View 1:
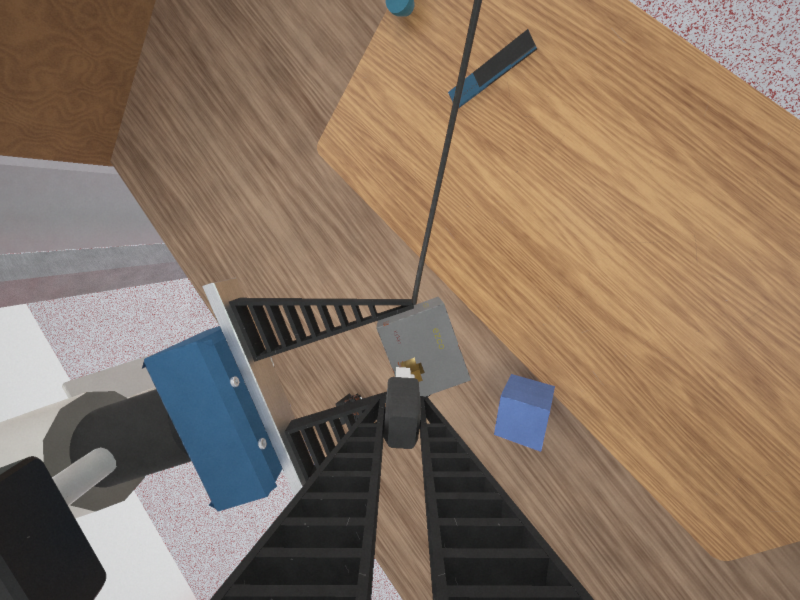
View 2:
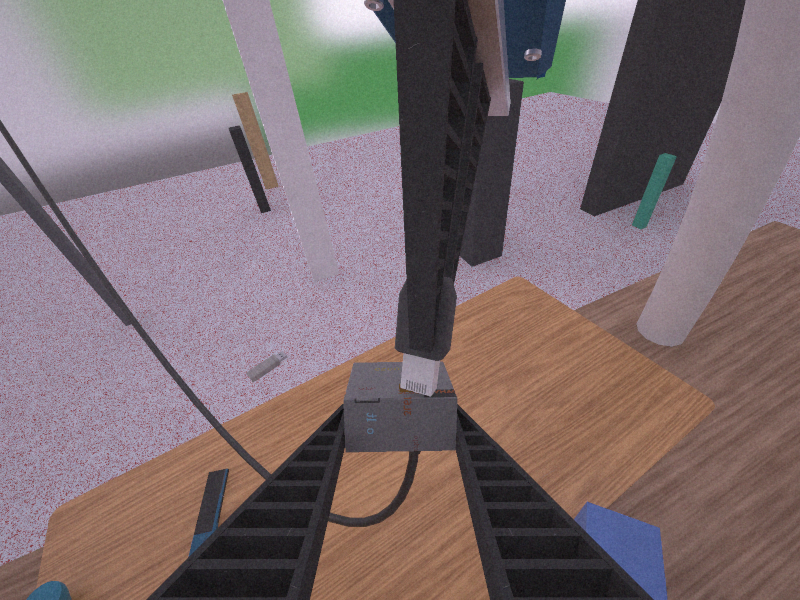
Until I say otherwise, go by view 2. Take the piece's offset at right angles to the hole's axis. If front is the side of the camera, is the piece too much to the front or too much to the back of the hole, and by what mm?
Too much to the front, 5.0 mm.
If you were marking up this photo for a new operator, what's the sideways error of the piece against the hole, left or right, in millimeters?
Right, 1.2 mm
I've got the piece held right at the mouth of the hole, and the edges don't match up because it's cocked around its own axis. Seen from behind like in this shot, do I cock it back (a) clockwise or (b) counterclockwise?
b
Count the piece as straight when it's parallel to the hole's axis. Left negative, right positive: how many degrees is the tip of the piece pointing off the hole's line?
-4.8°
